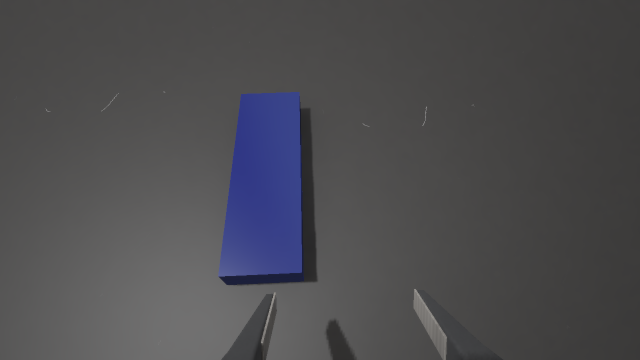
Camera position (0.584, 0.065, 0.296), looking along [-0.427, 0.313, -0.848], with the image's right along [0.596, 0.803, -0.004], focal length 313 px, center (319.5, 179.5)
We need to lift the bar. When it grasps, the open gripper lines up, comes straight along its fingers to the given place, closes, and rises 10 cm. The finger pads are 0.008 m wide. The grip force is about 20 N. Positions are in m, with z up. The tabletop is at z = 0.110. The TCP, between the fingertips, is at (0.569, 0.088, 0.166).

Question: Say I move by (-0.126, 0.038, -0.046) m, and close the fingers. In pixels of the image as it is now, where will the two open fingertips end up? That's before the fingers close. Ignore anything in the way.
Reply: (235, 134) and (310, 133)

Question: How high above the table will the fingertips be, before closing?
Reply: 0.010 m

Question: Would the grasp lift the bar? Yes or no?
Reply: Yes

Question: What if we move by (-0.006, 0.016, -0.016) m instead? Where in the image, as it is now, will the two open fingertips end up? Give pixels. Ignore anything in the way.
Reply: (302, 276) and (420, 273)

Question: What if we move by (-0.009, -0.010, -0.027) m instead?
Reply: (254, 311) and (370, 308)
